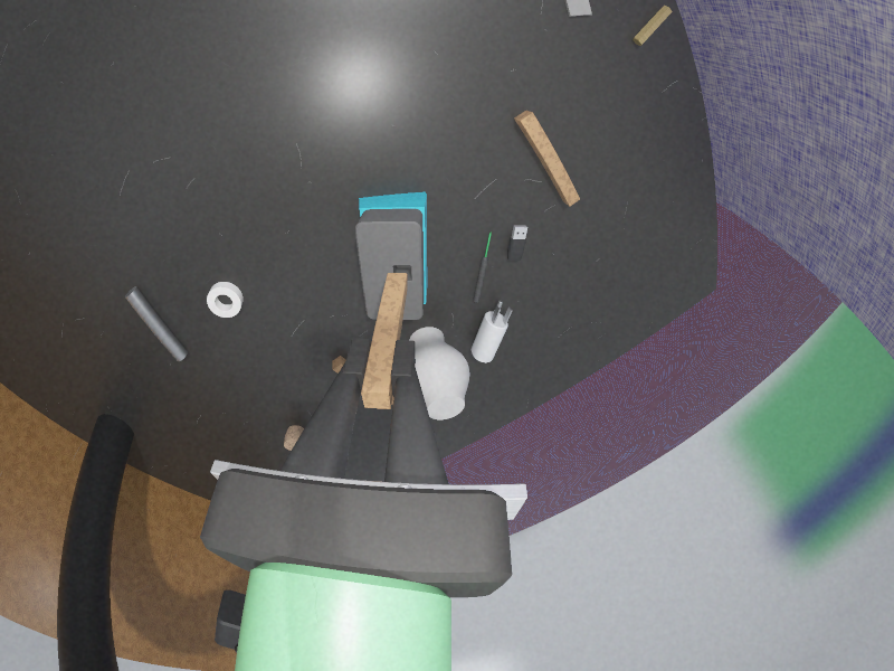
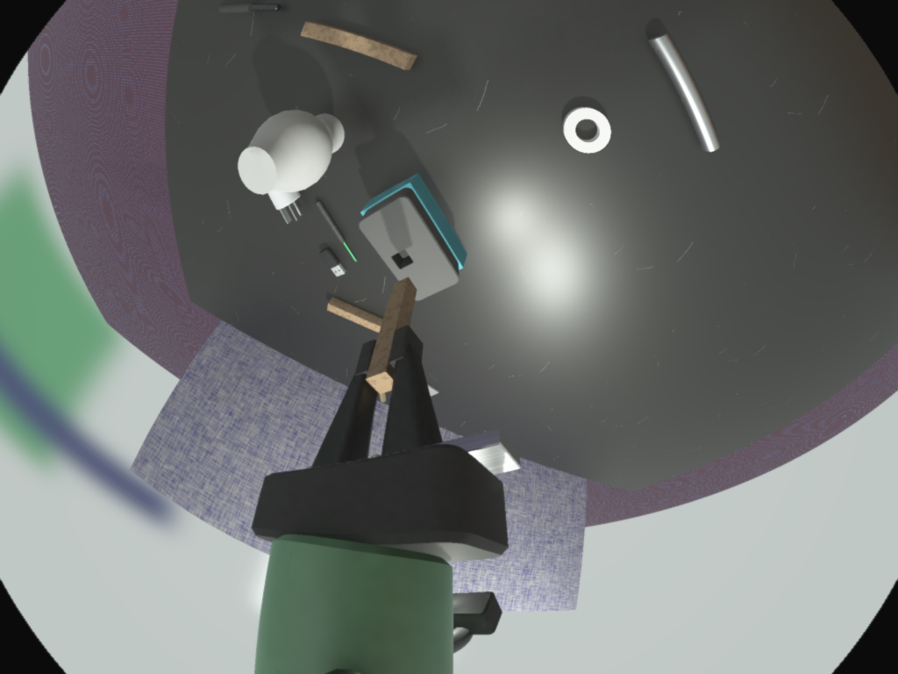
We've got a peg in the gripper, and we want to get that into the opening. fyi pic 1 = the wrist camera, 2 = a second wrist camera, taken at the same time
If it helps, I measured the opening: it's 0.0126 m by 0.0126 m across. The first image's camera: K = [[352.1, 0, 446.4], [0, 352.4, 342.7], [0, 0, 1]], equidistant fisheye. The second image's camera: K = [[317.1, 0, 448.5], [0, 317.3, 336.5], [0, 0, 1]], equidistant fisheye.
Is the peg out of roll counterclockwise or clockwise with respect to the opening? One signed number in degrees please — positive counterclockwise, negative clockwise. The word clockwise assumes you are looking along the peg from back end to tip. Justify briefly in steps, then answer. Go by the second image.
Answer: Across its tip, its midline runs from [398, 290] to [413, 283]
Matched to the opening, that would run from [398, 290] to [412, 283]
So it's rolled about 1° clockwise
=> -1
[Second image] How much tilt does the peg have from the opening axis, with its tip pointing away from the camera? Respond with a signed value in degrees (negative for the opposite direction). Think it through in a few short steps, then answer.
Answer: If it were straight, the peg would be seen about 33° from end-on
It's seen about 32° from end-on
Its back end leans 33 - 32 = 1° closer to the camera, so its tip points farther from the camera
=> +1
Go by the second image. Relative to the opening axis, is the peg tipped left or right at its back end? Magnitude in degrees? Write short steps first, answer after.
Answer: Tip at [405, 286]
50 mm back along its center line: [394, 331]
If it were straight, that would be at [396, 333]
The difference has a component of 2.0 px left
At about 1.73 px/mm, that's 2.0 / 1.73 = 1.2 mm
Its back end leans asin(1.2 / 50) = 1° that way, so its tip points right
=> 1° left
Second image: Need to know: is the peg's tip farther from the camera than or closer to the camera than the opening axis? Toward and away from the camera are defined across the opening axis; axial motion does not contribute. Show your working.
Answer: The second image: tip at [405, 286], opening at [402, 259]
The first image: tip at [397, 281], opening at [402, 273]
Let g be the gap along the axis, d the offset away from the second image's camera, and s the offset to the right in the second image
s ≈ 7.0 mm
In the second image it looks 17.9 mm out along the axis: 0.48 g + 0.88 d - 0.03 s = 17.9
In the first image it looks 5.2 mm out along the axis: 0.54 g - 0.71 d - 0.46 s = 5.2
Solving: g = 24.8 mm, d = 7.0 mm
=> farther
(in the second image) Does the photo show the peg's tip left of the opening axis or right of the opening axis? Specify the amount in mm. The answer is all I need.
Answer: 7.0 mm right
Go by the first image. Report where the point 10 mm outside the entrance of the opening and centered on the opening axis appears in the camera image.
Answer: [400, 281]
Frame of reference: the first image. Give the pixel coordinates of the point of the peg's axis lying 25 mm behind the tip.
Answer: [392, 306]
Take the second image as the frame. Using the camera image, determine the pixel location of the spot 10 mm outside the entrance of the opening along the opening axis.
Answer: [400, 266]
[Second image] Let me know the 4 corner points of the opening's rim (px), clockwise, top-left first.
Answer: [390, 256], [404, 249], [413, 262], [399, 269]
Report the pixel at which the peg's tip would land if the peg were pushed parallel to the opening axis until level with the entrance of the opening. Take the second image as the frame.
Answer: [409, 269]
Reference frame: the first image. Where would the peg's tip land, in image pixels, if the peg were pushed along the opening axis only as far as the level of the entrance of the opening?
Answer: [401, 261]
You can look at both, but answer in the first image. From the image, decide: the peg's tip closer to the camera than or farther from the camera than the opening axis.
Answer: closer
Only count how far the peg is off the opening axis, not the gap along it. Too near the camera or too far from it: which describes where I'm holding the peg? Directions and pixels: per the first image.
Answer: Too near the camera.
